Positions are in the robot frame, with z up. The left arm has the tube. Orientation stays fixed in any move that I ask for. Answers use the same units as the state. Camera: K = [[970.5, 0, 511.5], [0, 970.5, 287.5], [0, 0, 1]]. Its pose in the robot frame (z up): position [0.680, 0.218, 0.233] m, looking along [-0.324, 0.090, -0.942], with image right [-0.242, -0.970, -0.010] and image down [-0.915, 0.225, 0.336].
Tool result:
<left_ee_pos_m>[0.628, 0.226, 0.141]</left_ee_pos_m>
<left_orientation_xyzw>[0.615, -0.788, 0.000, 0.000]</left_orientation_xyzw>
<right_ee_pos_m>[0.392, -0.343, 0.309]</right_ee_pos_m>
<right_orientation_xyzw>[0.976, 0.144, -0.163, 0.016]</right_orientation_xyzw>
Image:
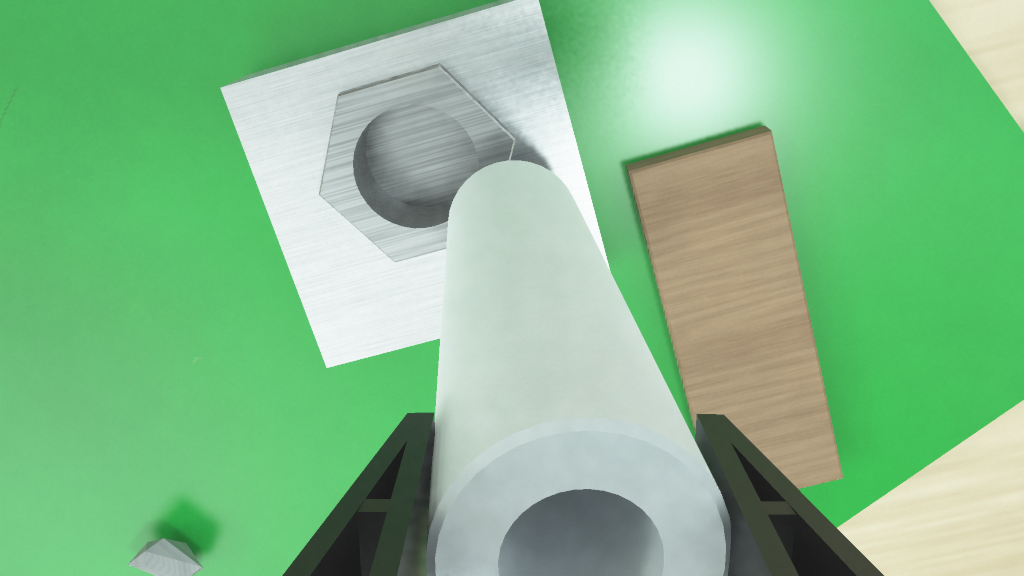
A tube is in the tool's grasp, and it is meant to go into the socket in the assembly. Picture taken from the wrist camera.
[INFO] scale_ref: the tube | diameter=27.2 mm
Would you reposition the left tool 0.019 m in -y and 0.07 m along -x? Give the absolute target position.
[0.558, 0.207, 0.141]
